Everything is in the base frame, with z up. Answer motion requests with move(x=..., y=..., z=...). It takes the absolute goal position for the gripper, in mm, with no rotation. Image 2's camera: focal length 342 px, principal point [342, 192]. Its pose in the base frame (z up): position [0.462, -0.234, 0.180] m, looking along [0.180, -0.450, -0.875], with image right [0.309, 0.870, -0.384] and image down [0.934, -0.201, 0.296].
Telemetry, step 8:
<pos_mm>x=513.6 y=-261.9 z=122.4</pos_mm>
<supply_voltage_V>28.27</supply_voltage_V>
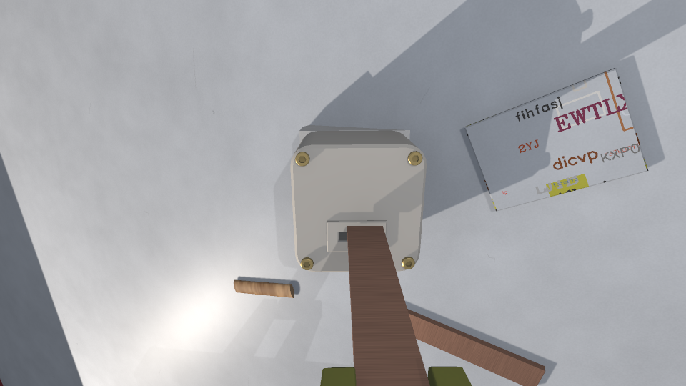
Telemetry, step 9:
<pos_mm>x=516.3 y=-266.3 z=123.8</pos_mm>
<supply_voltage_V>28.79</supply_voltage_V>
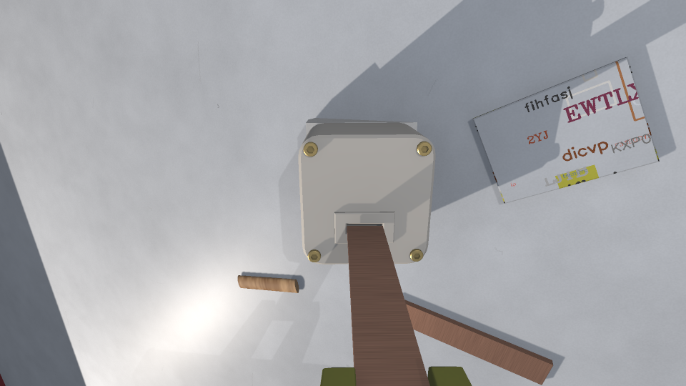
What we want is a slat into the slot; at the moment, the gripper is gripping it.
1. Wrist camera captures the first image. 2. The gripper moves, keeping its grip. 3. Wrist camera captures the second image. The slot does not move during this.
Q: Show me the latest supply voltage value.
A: 28.79 V
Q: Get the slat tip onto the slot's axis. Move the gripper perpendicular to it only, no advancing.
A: move(x=516.3, y=-266.3, z=123.8)
